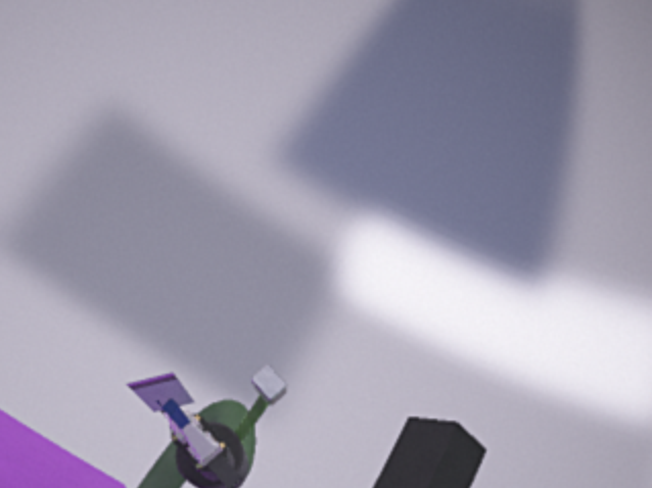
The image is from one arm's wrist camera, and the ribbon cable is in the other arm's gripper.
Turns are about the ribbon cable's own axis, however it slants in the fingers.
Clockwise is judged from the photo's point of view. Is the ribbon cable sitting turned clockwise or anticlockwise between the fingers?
clockwise

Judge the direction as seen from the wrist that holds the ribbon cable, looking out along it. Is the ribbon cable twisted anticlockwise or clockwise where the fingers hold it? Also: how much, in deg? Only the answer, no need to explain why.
31° anticlockwise

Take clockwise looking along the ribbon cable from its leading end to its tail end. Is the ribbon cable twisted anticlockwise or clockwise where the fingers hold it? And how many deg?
31° clockwise
